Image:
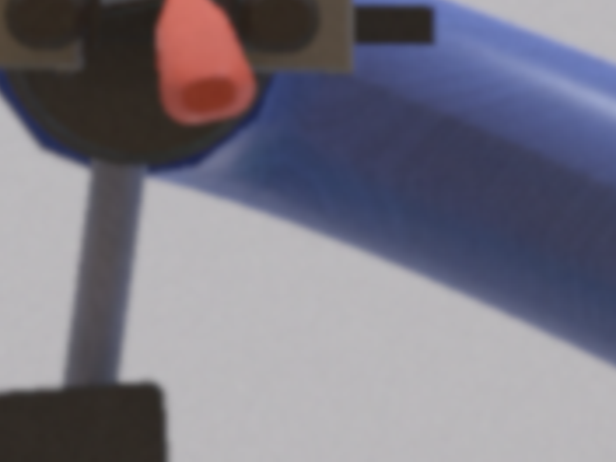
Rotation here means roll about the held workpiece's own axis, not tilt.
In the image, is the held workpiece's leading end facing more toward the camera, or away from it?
Toward

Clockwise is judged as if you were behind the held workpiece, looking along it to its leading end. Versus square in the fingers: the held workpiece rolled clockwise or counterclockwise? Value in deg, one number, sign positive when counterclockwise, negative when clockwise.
-12
